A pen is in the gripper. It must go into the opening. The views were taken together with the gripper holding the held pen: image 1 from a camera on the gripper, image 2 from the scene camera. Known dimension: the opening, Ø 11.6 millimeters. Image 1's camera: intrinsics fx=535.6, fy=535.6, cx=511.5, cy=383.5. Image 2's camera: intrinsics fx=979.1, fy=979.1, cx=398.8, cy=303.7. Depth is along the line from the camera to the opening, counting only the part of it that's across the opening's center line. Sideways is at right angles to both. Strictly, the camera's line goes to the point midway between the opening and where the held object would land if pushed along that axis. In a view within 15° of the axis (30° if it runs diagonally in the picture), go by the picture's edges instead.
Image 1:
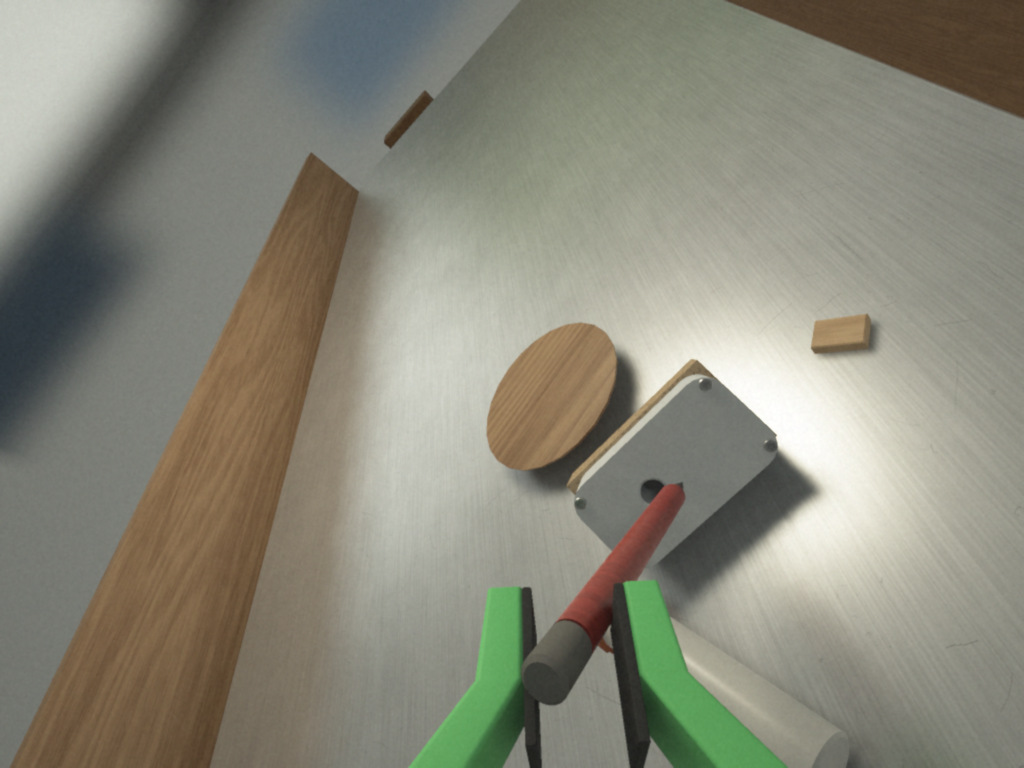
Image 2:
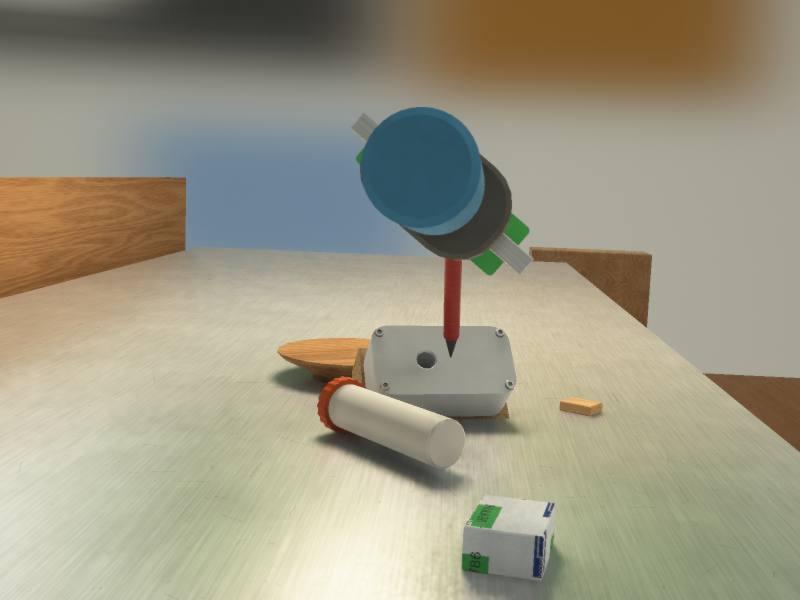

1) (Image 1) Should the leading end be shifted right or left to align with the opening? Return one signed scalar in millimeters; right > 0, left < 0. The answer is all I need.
-11
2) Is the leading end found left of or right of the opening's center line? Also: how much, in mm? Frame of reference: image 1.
11 mm right
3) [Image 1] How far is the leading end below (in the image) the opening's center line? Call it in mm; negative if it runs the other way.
-7
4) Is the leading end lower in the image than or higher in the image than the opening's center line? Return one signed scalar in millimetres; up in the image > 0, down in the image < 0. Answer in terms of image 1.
7
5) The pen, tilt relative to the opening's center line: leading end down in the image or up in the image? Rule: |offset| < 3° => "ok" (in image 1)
ok
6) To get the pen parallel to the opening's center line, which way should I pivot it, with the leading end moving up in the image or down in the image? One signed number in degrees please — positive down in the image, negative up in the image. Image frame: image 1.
1
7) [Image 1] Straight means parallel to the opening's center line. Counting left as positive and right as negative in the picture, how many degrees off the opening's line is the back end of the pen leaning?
14°
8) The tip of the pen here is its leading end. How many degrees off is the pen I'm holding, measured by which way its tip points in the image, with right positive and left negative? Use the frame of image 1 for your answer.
14°
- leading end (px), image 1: [681, 483]
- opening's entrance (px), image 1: [653, 492]
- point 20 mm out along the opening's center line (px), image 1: [655, 505]
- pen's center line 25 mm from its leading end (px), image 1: [670, 498]
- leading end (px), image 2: [450, 357]
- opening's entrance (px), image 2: [426, 359]
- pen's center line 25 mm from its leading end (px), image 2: [451, 330]
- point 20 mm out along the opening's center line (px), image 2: [433, 342]
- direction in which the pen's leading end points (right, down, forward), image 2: [0.02, 0.66, 0.75]
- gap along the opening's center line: 9 mm
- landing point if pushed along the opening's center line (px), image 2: [447, 364]
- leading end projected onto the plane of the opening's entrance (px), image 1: [680, 478]
